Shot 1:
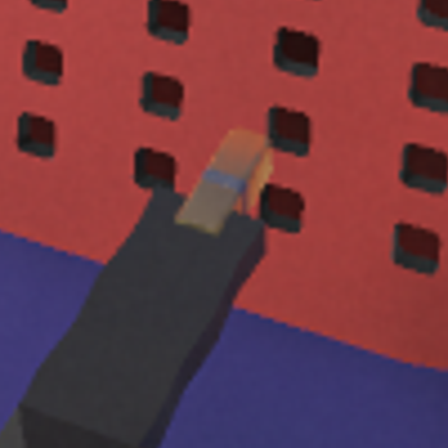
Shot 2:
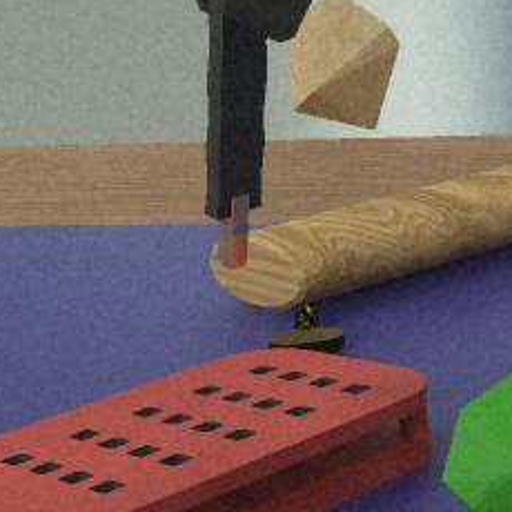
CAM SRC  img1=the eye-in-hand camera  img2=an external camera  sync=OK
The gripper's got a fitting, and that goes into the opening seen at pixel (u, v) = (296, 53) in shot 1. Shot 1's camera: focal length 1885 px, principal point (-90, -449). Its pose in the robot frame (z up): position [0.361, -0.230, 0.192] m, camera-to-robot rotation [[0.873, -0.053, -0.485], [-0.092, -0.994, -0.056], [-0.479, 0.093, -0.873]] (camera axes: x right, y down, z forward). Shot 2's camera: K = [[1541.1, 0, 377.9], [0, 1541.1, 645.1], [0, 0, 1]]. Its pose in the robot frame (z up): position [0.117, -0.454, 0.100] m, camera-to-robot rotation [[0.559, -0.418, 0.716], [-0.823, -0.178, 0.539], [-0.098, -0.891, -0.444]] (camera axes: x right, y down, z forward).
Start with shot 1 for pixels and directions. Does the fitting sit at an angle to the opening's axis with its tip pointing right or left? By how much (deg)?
3° right
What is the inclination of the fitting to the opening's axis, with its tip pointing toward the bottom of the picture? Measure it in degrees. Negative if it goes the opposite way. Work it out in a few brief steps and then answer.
Tip at (253, 146)
30 mm back along its center line: (96, 409)
If it were straight, that would be at (113, 307)
The difference has a component of 116.9 px toward the bottom of the picture
At about 13.64 px/mm, that's 116.9 / 13.64 = 8.6 mm
Its back end leans asin(8.6 / 30) = 17° that way, so its tip points toward the top of the picture
Answer: -17
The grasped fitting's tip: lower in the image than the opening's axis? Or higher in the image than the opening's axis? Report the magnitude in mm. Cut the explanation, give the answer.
0.3 mm lower
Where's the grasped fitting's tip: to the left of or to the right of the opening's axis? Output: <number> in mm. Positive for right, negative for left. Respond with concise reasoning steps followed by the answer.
Tip at (253, 146), opening at (296, 53)
Gap along the axis ≈ 21.4 mm
Pushed straight in, it lands at (327, 61)
Its miss has a component of 31.6 px right
Scale that way ≈ 10.71 px/mm
Offset = 31.6 / 10.71 = 3.0 mm
Answer: 3.0
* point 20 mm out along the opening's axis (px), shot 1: (224, 130)
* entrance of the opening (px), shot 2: (236, 397)
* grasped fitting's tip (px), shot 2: (232, 264)
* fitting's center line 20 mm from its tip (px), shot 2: (235, 143)
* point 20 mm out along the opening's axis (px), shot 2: (219, 277)
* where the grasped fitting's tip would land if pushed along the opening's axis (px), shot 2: (250, 392)
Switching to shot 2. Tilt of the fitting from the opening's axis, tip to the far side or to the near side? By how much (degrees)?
15° to the far side
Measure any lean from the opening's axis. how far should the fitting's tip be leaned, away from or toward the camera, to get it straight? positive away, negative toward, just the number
-15°
